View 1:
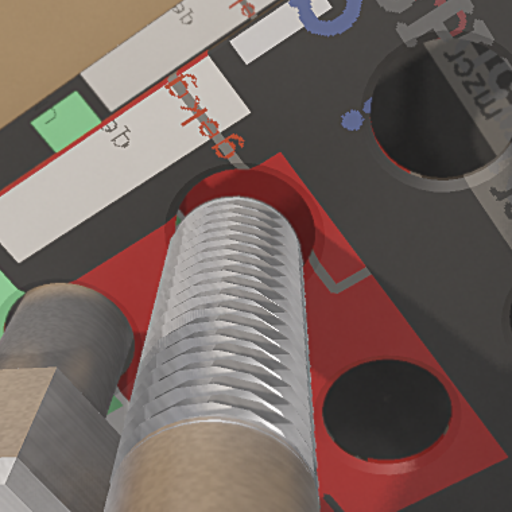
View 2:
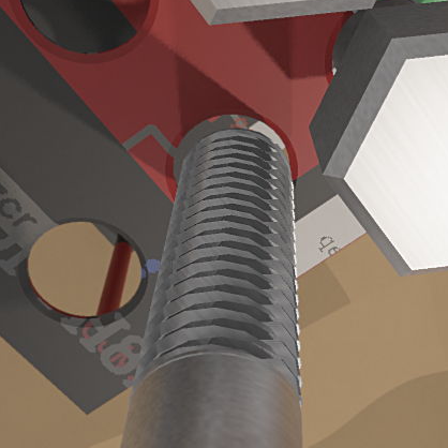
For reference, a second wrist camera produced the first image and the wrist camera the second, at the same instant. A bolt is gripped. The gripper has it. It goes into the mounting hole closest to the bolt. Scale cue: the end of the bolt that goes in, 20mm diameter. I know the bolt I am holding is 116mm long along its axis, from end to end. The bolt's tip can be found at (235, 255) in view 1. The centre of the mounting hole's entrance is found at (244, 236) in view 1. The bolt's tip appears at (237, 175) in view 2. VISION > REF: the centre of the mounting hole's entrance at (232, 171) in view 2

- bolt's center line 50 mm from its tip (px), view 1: (217, 459)
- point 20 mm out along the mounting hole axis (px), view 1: (231, 306)
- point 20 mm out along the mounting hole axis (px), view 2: (233, 220)
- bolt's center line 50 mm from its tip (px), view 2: (220, 370)
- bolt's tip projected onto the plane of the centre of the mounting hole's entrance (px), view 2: (237, 166)
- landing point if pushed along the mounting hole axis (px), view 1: (238, 242)
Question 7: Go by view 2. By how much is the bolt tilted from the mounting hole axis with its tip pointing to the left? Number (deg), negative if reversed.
-3
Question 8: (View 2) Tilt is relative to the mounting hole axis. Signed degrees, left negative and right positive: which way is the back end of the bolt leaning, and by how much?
-3°
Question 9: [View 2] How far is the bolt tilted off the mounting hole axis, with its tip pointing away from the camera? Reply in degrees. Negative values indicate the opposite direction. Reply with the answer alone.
-5
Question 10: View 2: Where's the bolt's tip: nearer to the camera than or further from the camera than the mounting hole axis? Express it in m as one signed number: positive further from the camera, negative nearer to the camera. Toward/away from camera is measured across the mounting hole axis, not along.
-0.0010
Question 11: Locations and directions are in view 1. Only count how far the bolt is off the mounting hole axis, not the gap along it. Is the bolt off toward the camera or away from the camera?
away from the camera
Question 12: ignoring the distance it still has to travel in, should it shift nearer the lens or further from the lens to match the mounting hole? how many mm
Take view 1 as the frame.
nearer the lens, 1.2 mm
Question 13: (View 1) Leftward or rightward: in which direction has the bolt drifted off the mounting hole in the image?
Leftward
